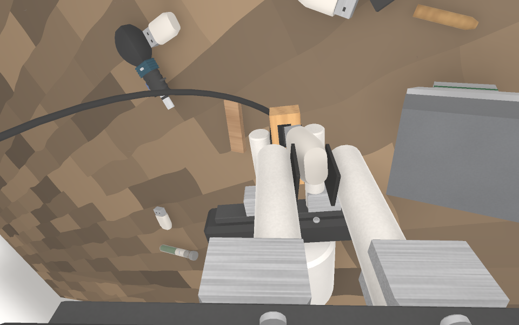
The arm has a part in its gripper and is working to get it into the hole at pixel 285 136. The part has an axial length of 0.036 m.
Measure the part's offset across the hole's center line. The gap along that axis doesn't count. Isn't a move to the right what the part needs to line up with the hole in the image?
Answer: No

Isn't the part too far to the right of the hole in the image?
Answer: Yes

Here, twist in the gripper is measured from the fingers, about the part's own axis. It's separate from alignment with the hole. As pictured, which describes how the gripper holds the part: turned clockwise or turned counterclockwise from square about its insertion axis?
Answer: It's held turned counterclockwise from square.

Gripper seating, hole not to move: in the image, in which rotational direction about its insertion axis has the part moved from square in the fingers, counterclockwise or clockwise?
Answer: Counterclockwise

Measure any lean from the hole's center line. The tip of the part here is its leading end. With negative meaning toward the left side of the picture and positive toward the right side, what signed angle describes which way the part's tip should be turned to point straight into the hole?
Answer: +12°

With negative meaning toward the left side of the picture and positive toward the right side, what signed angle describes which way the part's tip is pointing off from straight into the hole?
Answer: -12°

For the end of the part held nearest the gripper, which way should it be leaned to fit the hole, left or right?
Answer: left

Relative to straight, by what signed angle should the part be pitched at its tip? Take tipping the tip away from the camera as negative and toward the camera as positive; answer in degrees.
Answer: +6°

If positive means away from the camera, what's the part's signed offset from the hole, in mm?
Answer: -10.3 mm
